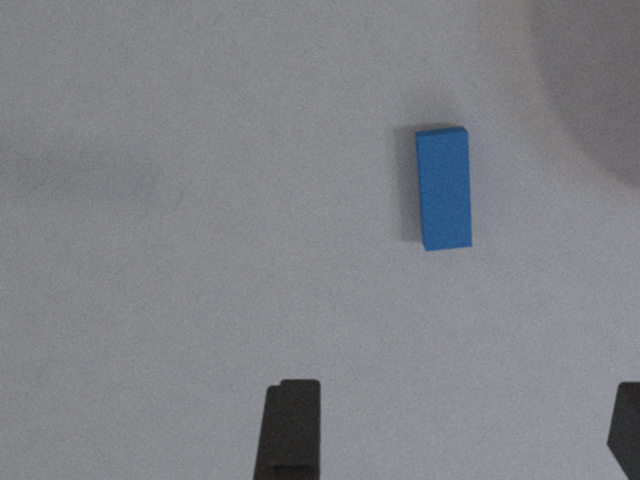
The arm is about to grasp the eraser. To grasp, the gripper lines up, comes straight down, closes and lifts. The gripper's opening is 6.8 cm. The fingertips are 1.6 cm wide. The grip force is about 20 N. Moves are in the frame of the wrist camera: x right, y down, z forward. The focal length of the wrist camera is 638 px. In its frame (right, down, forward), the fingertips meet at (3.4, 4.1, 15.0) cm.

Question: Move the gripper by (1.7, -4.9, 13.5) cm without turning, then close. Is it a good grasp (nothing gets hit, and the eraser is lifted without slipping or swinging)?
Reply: Yes

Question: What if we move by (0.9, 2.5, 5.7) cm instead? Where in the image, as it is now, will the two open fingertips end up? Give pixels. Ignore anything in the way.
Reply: (347, 440) and (557, 442)
